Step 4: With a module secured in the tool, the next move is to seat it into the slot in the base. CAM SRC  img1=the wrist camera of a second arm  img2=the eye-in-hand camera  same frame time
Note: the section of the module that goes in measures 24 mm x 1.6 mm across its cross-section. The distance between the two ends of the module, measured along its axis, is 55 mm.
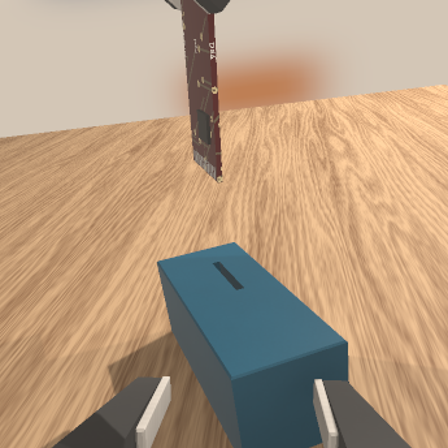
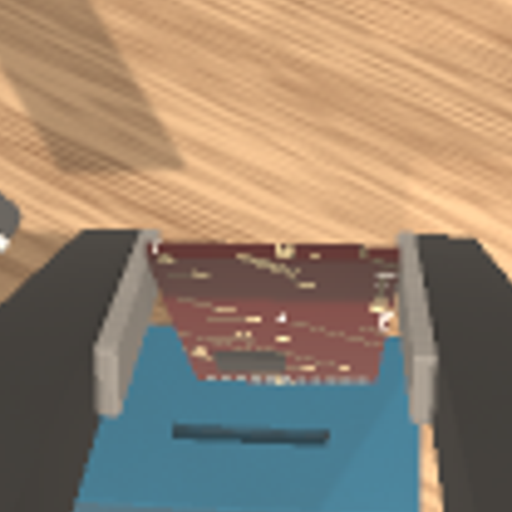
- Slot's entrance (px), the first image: (227, 274)
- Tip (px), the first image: (207, 170)
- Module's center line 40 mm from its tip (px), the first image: (196, 18)
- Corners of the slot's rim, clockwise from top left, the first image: (212, 263), (219, 261), (244, 287), (236, 290)
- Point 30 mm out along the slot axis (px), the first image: (213, 185)
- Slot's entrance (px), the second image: (250, 434)
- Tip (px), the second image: (286, 377)
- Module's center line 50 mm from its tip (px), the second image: (274, 266)
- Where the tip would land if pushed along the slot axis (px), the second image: (269, 432)
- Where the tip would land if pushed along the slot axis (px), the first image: (222, 272)
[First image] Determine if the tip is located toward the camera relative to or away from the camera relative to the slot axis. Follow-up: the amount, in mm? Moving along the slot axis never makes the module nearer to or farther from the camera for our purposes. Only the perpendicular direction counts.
Away, 2.7 mm
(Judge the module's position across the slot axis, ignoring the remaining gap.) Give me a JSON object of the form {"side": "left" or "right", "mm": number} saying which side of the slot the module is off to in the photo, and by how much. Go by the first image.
{"side": "left", "mm": 1.3}
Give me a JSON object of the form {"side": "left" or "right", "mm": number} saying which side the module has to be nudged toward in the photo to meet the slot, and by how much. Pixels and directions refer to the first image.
{"side": "right", "mm": 1.3}
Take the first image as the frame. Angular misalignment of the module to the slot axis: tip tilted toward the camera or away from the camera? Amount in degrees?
Away, 5°
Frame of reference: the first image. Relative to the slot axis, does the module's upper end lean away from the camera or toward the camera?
Toward
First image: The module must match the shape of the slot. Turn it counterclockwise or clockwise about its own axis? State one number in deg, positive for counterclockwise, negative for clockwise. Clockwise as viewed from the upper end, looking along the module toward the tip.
0
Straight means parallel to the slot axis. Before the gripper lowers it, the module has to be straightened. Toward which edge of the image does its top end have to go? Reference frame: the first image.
Left
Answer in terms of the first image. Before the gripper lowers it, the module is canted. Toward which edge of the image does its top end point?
Right
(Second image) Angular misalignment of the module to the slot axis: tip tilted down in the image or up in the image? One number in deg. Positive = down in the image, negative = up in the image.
-3
